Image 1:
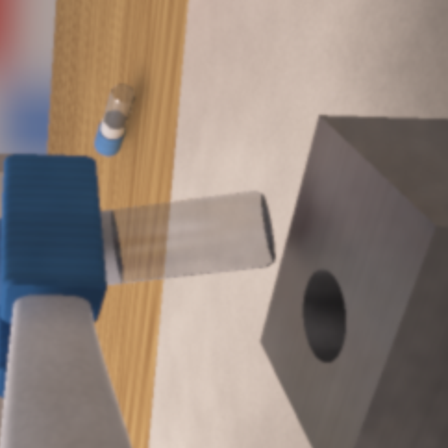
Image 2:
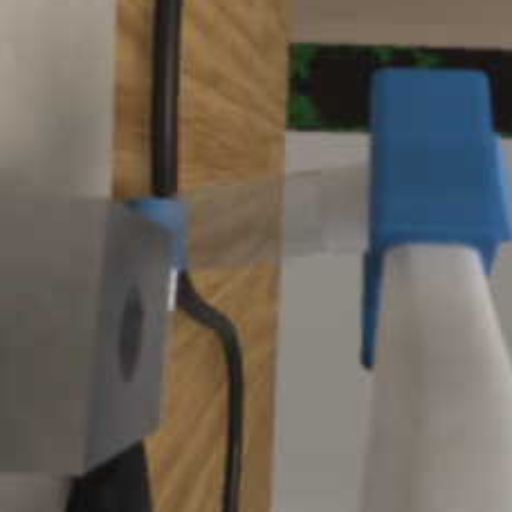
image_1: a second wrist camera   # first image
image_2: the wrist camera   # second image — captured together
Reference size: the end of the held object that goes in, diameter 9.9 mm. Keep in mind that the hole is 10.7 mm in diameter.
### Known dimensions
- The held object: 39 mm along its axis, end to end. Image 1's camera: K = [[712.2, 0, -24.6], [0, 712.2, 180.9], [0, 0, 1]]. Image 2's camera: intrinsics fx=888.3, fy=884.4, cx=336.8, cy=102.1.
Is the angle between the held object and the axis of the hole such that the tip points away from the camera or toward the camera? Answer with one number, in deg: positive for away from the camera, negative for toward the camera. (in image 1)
-16
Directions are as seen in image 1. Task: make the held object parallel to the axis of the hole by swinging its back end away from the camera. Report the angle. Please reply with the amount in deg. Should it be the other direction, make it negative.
-16
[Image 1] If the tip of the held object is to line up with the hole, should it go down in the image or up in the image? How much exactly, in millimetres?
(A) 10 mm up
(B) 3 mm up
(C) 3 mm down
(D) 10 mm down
D
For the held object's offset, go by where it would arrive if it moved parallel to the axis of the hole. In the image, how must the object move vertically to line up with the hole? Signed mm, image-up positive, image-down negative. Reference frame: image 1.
-10 mm
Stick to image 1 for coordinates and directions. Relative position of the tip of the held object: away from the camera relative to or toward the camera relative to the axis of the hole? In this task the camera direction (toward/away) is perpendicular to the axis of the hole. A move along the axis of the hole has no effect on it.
away
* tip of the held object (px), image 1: (268, 227)
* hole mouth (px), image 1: (323, 315)
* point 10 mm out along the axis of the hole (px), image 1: (236, 312)
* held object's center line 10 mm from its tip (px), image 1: (187, 237)
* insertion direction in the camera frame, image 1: [1.00, 0.03, -0.02]
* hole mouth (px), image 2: (131, 332)
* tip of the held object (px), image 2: (178, 232)
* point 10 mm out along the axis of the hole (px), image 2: (221, 336)
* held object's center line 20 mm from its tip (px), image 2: (337, 210)
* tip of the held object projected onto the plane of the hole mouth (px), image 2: (149, 231)
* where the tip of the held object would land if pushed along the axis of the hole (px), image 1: (295, 228)
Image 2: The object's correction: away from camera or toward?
Toward the camera.
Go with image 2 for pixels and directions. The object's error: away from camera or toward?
Away from the camera.
